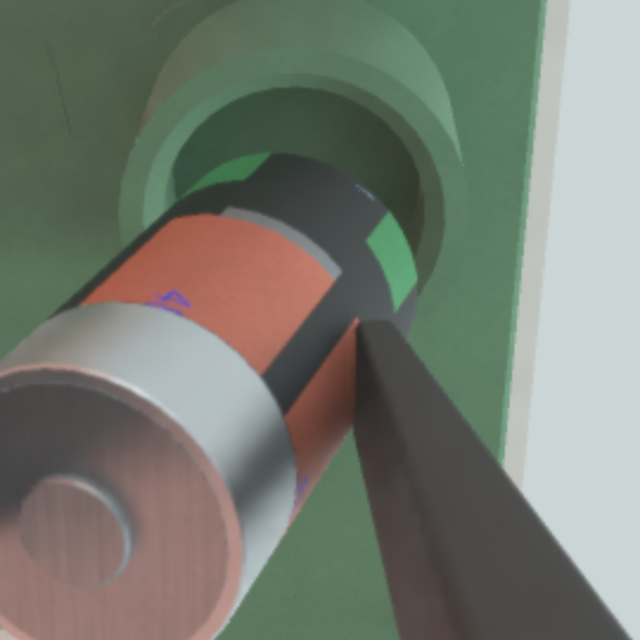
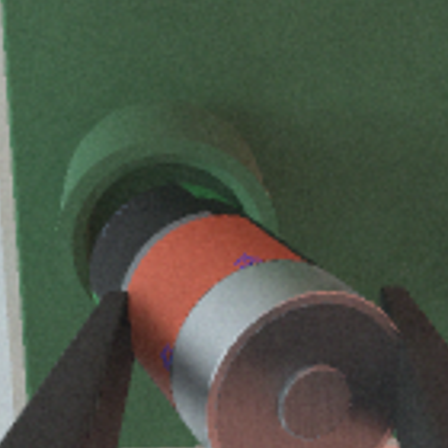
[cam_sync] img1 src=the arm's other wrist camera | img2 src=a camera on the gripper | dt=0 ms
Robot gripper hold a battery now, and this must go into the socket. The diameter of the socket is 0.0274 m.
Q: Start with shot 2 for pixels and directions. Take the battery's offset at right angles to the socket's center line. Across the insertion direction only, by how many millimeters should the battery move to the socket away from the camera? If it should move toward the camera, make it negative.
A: +1.5 mm
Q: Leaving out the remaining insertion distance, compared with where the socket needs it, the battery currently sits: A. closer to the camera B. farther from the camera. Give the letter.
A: A
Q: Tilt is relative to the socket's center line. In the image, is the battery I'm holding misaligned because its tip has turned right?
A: No
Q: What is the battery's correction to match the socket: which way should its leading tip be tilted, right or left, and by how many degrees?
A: Right, 17 degrees
